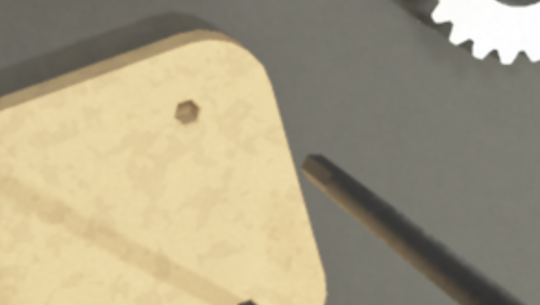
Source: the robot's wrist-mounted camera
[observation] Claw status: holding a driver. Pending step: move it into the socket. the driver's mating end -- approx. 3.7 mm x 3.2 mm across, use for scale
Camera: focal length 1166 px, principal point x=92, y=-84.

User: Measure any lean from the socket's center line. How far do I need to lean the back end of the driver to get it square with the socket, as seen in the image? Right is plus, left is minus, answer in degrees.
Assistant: 3°
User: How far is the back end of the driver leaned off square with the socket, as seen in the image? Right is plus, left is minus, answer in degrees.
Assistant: -3°
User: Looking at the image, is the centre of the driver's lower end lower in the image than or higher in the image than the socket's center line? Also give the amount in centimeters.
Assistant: 0.59 cm higher
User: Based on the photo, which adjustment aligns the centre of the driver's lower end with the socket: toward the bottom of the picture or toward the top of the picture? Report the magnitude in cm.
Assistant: 0.59 cm down
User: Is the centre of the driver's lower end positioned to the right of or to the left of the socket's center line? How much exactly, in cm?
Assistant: 0.69 cm right
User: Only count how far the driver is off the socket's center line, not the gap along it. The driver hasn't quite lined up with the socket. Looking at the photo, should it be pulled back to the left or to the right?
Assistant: It should be pulled back to the left.
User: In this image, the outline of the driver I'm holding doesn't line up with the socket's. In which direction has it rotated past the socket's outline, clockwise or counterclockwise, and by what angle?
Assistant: Clockwise, 17°.
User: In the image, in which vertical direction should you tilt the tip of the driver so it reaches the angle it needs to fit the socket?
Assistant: Up
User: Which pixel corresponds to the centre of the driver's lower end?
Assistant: x=313, y=165
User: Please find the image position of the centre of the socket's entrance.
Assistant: x=187, y=113
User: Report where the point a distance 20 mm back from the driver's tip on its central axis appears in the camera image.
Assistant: x=370, y=210
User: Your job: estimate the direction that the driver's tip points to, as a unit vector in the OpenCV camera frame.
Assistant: [-0.13, -0.04, 0.99]
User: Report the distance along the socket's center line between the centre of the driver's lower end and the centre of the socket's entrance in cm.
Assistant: 3.69 cm
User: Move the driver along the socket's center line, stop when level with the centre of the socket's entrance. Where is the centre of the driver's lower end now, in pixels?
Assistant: x=229, y=75
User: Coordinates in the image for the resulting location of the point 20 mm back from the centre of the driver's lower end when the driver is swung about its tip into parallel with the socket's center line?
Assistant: x=378, y=235
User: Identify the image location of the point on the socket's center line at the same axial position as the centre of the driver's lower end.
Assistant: x=261, y=212
